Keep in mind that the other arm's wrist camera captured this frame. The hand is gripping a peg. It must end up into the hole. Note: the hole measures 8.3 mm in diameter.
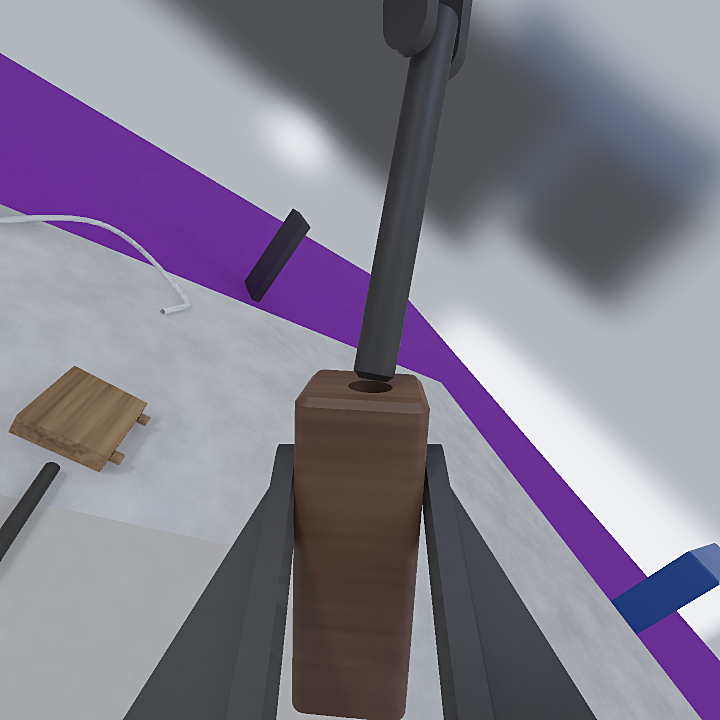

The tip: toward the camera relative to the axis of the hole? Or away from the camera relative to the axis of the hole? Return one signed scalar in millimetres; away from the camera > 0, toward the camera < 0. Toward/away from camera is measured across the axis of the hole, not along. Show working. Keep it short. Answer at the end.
Tip at (372, 379), hole at (370, 386)
Gap along the axis ≈ 0.9 mm
Pushed straight in, it lands at (372, 384)
Its miss has a component of 2.5 px away from the camera
Scale that way ≈ 1.43 px/mm
Offset = 2.5 / 1.43 = 1.7 mm
Answer: 1.7
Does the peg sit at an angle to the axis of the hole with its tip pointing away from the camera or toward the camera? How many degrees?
toward, 13°
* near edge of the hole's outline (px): (370, 392)
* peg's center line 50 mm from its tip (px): (419, 122)
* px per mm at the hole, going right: 5.4
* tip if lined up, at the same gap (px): (370, 382)
